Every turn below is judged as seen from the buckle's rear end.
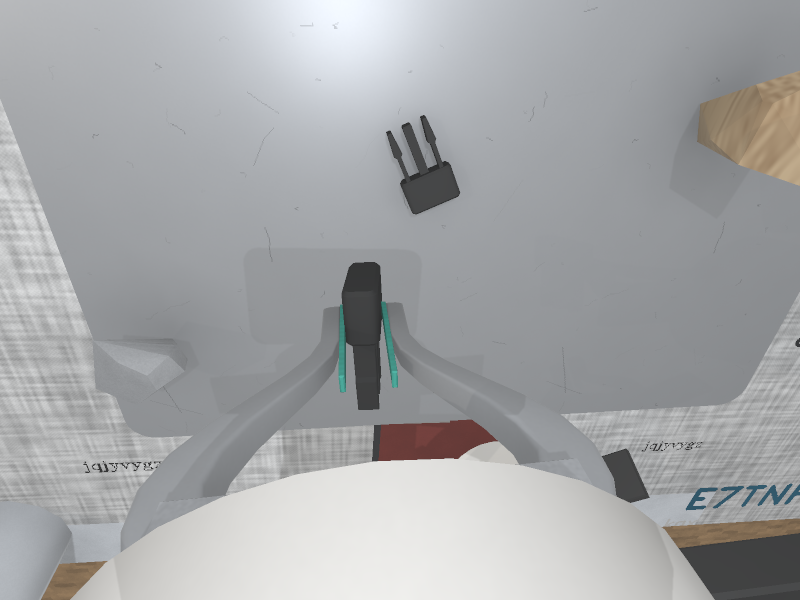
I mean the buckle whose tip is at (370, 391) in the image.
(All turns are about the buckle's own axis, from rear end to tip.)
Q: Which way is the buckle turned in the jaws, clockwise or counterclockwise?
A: Clockwise
